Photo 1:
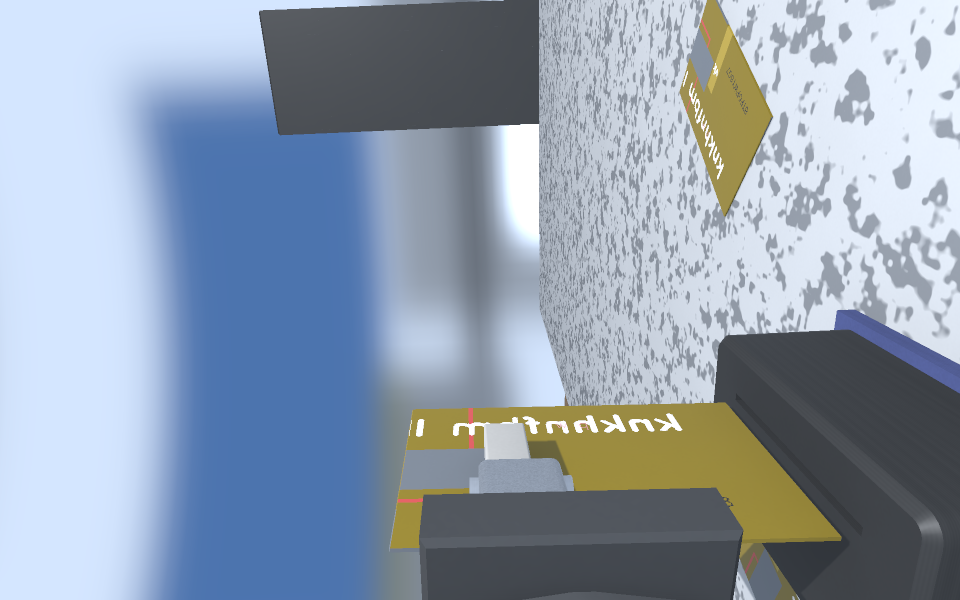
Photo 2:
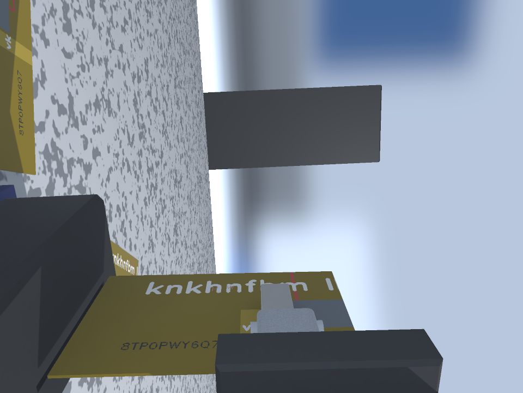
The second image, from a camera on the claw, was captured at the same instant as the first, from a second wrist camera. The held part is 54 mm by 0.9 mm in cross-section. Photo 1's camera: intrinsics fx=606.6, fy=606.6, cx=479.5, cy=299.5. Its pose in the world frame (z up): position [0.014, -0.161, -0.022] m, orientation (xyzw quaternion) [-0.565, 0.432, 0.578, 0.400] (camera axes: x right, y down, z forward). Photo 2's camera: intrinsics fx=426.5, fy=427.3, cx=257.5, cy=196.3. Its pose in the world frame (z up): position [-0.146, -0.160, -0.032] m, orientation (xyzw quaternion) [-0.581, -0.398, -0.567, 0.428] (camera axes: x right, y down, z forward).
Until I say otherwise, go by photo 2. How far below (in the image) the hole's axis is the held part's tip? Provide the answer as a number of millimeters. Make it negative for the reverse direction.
-2.6
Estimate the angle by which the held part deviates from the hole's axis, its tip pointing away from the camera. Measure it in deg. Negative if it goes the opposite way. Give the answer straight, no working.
-1
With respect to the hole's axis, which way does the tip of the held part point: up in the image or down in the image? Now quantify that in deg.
1° up
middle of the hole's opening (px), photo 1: (787, 451)
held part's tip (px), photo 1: (773, 459)
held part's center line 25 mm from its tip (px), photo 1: (666, 461)
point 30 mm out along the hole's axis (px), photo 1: (657, 458)
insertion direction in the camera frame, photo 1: [1.00, -0.05, 0.01]
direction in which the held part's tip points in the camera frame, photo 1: [1.00, -0.02, 0.02]
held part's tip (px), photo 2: (84, 317)
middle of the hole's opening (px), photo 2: (76, 326)
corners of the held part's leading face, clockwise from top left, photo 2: (108, 277), (108, 279), (49, 374), (48, 372)
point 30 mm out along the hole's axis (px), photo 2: (169, 321)
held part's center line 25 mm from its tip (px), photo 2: (161, 316)
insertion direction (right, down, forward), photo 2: [-1.00, 0.05, -0.01]
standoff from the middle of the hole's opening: 2.4 mm
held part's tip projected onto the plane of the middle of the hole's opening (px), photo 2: (76, 318)
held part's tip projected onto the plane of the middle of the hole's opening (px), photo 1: (783, 458)
